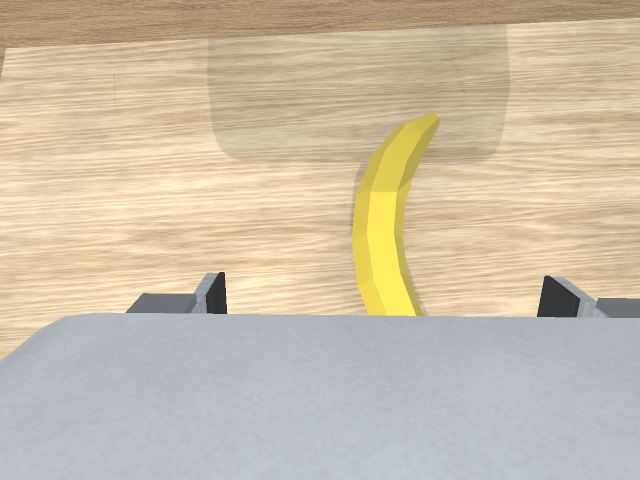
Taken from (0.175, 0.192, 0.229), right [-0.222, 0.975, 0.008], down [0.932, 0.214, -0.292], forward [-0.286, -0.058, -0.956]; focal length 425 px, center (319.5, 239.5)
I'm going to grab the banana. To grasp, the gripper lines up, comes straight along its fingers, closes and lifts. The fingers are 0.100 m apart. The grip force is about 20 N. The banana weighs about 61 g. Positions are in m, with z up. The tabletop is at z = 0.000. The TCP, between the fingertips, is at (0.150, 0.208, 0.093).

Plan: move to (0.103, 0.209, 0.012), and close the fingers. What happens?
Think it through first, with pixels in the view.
Open fingertips: (285, 239) and (471, 241)
Their height above the table: 0.012 m
Way in: clear.
The fingers overlap it by 0.022 m from their tips.
Width at the pads: 0.028 m
Once gripped, the pads press on it about 10° from head-on.
Weight: about 61 g
Center of mass: (393, 239)
The pads can hold that.
Answer: It's held firmly, and lifts cleanly.
